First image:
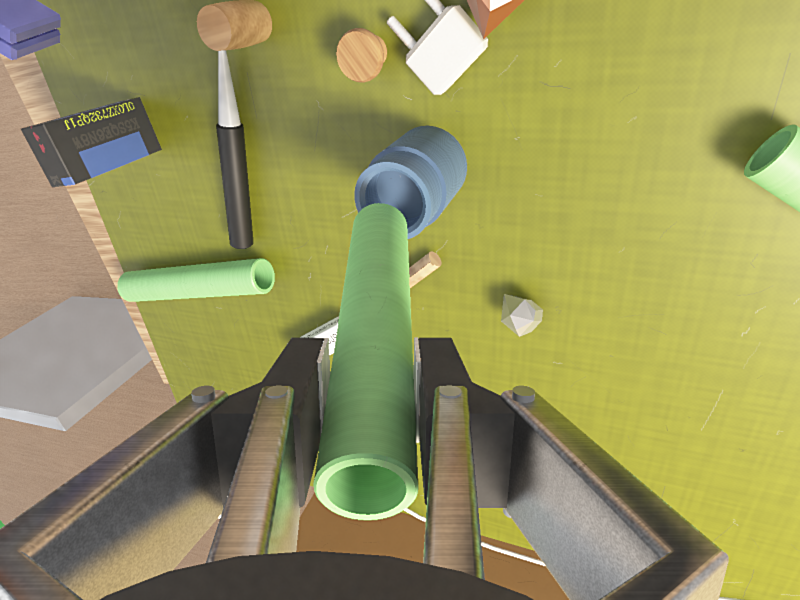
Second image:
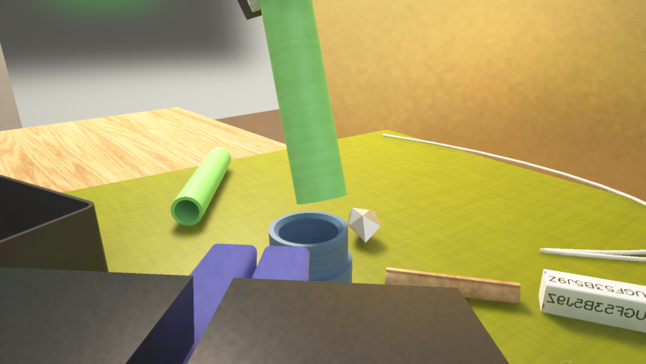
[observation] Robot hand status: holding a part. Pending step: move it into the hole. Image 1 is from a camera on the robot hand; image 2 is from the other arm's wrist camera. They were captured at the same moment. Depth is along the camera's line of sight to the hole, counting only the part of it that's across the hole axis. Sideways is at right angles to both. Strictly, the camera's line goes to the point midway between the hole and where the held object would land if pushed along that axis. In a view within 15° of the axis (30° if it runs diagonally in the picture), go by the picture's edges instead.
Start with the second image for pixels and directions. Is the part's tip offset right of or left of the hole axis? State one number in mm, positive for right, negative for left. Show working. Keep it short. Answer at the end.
Tip at (322, 199), hole at (308, 227)
Gap along the axis ≈ 12.5 mm
Pushed straight in, it lands at (322, 224)
Its miss has a component of 14.0 px right
Scale that way ≈ 2.16 px/mm
Offset = 14.0 / 2.16 = 6.5 mm
Answer: 6.5
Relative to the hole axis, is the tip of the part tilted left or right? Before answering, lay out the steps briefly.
Tip at (322, 199)
50 mm back along its center line: (302, 90)
If it were straight, that would be at (320, 88)
The difference has a component of 18.5 px left
At about 2.31 px/mm, that's 18.5 / 2.31 = 8.0 mm
Its back end leans asin(8.0 / 50) = 9° that way, so its tip points right
Answer: Right
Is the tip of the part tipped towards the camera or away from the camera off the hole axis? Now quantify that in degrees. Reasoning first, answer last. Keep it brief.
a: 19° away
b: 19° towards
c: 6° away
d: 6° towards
If it were straight, the part would be seen about 67° from end-on
It's seen about 86° from end-on
Its back end leans 86 - 67 = 19° away from the camera, so its tip points towards the camera
Answer: b
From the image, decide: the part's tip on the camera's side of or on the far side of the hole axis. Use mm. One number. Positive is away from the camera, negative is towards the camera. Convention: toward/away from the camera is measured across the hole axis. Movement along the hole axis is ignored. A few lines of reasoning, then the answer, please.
The second image: tip at (322, 199), hole at (308, 227)
The first image: tip at (380, 228), hole at (391, 202)
Let g be the gap along the axis, d the offset away from the second image's camera, and s the offset to the right in the second image
s ≈ 6.5 mm
In the second image it looks 12.4 mm out along the axis: 0.89 g + 0.45 d - 0.01 s = 12.4
In the first image it looks 4.2 mm across the axis (right is positive): 0.97 d + 0.23 s = 4.2
Solving: g = 12.6 mm, d = 2.8 mm
Answer: 2.8
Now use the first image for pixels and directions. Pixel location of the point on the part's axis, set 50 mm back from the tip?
(376, 291)
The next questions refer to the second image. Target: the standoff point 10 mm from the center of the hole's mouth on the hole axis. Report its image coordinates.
(307, 207)
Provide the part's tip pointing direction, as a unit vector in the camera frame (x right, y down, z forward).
[0.18, 0.98, 0.03]
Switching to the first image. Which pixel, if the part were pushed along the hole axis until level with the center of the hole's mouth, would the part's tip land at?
(390, 217)
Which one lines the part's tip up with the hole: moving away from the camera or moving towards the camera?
Towards
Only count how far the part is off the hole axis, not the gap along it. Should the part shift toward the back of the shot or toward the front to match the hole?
Toward the front
